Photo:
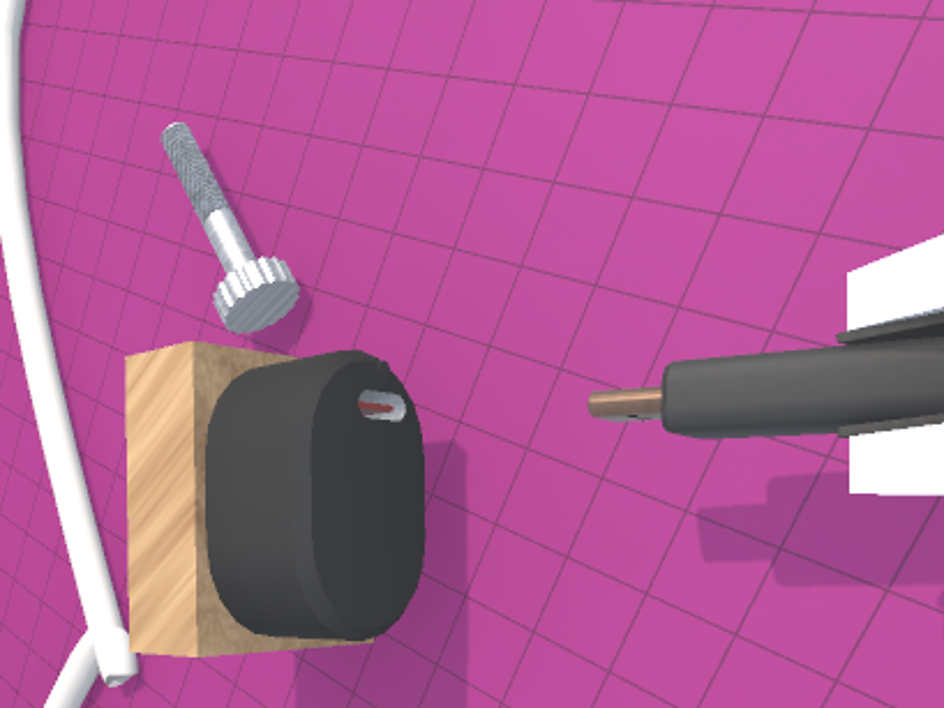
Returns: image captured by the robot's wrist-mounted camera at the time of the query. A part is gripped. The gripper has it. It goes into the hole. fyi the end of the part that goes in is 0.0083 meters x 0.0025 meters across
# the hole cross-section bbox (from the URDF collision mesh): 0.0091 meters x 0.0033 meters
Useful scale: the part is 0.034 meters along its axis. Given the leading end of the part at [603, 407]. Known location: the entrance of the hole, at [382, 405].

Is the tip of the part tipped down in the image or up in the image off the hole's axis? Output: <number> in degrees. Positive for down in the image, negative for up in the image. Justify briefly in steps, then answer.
Tip at [603, 407]
20 mm back along its center line: [850, 390]
If it were straight, that would be at [842, 377]
The difference has a component of 14.7 px down in the image
At about 11.87 px/mm, that's 14.7 / 11.87 = 1.2 mm
Its rear end leans asin(1.2 / 20) = 3° that way, so its tip points up in the image
Answer: -3

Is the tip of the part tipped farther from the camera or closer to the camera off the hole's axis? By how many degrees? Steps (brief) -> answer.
Tip at [603, 407]
20 mm back along its center line: [850, 390]
If it were straight, that would be at [842, 377]
The difference has a component of 8.7 px farther from the camera
At about 4.24 px/mm, that's 8.7 / 4.24 = 2.1 mm
Its rear end leans asin(2.1 / 20) = 6° that way, so its tip points closer to the camera
Answer: Closer, 6°

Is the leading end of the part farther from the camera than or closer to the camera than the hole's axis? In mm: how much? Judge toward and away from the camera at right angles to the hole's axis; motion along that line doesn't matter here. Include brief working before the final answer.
Tip at [603, 407], hole at [382, 405]
Gap along the axis ≈ 28.5 mm
Pushed straight in, it lands at [360, 437]
Its miss has a component of 25.1 px closer to the camera
Scale that way ≈ 5.12 px/mm
Offset = 25.1 / 5.12 = 4.9 mm
Answer: Closer, 4.9 mm

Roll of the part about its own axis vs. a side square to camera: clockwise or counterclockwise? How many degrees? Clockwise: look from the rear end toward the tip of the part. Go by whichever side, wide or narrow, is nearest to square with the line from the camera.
Clockwise, 6°

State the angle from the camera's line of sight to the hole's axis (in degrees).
55°

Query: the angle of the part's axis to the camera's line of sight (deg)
70°
